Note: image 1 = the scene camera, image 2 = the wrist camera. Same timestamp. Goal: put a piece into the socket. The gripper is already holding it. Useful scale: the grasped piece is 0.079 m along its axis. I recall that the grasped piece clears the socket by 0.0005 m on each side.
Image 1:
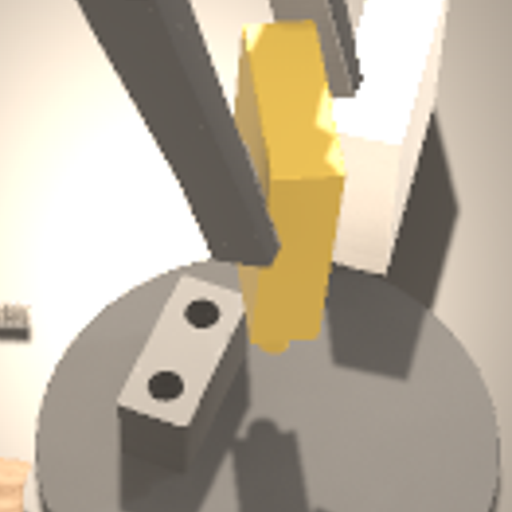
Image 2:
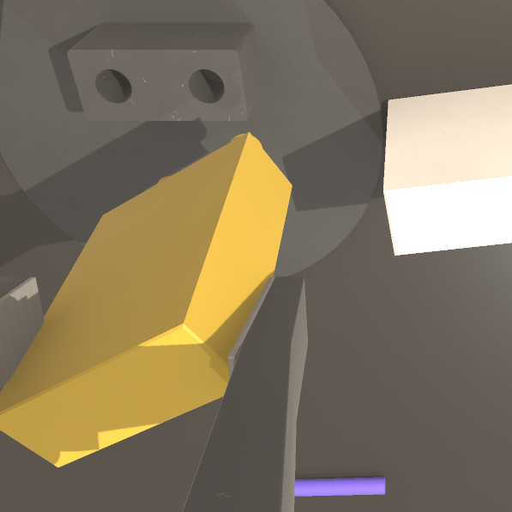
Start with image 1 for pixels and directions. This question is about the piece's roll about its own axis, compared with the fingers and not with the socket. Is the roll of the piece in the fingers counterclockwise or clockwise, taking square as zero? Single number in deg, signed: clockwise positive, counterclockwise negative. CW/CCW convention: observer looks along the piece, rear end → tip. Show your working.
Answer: Across its tip, its midline runs from (250, 303) to (281, 300)
Square in the fingers, that would run from (251, 296) to (280, 307)
So it's rolled about 30° counterclockwise
=> -30
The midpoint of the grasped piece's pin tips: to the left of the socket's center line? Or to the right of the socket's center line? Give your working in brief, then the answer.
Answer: Tip at (266, 302), socket at (184, 349)
Gap along the axis ≈ 13.1 mm
Pushed straight in, it lands at (264, 331)
Its miss has a component of 80.4 px right
Scale that way ≈ 3.85 px/mm
Offset = 80.4 / 3.85 = 20.9 mm
=> Right
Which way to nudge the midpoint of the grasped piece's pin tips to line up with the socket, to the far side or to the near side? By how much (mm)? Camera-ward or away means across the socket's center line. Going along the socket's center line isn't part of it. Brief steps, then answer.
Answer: Image 1: tip at (266, 302), socket at (184, 349)
Image 2: tip at (209, 168), socket at (160, 86)
Let g be the gap along the axis, d the offset away from image 1's camera, and s the offset to the right in image 1
s ≈ 20.9 mm
In image 1 it looks 11.9 mm out along the axis: 0.57 g + 0.82 d - 0.03 s = 11.9
In image 2 it looks 9.2 mm out along the axis: 0.48 g - 0.8 d + 0.37 s = 9.2
Solving: g = 13.2 mm, d = 6.1 mm
=> Near side, 6.1 mm
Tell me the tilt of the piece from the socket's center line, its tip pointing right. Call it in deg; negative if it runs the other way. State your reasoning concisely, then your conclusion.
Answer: Tip at (266, 302)
50 mm back along its center line: (282, 178)
If it were straight, that would be at (271, 178)
The difference has a component of 10.7 px right
At about 4.23 px/mm, that's 10.7 / 4.23 = 2.5 mm
Its rear end leans asin(2.5 / 50) = 3° that way, so its tip points left
=> -3
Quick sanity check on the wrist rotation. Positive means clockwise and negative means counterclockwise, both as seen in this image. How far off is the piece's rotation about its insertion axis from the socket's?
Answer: -30°
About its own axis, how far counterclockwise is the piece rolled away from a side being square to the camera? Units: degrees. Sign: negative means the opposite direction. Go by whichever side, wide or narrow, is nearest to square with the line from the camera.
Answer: 14
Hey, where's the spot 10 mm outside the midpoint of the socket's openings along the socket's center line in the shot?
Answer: (183, 327)
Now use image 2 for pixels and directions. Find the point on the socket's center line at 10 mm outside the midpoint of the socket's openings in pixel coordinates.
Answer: (148, 101)
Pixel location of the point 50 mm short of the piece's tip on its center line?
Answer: (158, 293)
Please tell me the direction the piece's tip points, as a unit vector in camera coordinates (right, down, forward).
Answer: [-0.02, -0.62, 0.78]
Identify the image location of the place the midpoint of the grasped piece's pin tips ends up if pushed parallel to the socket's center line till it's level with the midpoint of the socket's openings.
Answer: (220, 145)
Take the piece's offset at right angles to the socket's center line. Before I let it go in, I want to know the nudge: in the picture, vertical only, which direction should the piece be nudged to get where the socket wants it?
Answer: Up
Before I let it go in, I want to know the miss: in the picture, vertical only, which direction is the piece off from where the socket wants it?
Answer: Down
